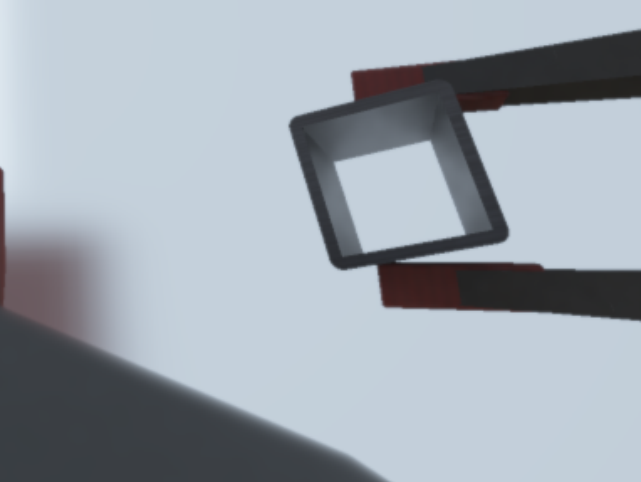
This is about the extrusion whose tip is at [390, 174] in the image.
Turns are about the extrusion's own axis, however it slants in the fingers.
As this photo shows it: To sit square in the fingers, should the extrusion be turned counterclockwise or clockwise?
Clockwise
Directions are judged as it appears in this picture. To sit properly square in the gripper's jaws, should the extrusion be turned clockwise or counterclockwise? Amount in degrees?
10 deg clockwise
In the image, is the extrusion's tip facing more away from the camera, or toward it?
Toward
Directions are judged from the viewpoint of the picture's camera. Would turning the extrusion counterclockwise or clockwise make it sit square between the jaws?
Clockwise
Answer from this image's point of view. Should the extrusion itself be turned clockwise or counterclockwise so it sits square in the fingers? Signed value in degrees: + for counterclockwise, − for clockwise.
-10
